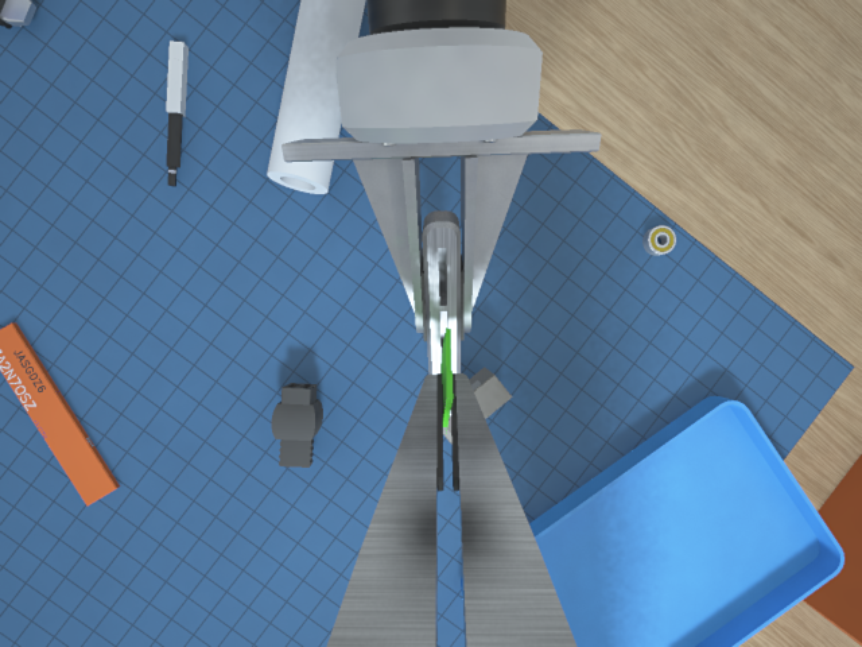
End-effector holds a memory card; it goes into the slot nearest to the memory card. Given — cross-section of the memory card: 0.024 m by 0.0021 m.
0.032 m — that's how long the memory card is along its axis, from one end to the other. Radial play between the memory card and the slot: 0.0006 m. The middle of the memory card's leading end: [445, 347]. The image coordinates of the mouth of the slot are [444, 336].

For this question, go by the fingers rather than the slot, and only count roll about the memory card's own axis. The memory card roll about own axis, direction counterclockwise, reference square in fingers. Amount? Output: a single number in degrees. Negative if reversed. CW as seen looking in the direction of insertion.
-6
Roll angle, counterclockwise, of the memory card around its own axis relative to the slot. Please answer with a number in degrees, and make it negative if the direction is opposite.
-6
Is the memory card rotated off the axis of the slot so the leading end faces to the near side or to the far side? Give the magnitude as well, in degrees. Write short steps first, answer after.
If it were straight, the memory card would be seen about 35° from end-on
It's seen about 50° from end-on
Its tail end leans 50 - 35 = 15° to the far side, so its leading end points to the near side
So: near side, 15°
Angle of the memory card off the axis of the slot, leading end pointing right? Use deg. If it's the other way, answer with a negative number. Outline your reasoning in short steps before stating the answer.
Leading end at [445, 347]
30 mm back along its center line: [446, 412]
If it were straight, that would be at [446, 397]
The difference has a component of 0.8 px left
At about 2.87 px/mm, that's 0.8 / 2.87 = 0.3 mm
Its tail end leans asin(0.3 / 30) = 1° that way, so its leading end points right
So: 1
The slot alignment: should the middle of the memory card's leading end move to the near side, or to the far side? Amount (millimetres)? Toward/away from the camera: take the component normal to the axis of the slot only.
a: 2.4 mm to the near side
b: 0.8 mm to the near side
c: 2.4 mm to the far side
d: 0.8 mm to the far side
c
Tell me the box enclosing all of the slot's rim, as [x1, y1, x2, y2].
[439, 311, 448, 359]
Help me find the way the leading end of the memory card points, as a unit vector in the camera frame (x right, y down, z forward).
[0.01, -0.73, 0.68]
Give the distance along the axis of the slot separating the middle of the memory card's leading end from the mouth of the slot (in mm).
12.0 mm
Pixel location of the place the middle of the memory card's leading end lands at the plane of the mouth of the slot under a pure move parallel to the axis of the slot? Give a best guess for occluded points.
[444, 331]
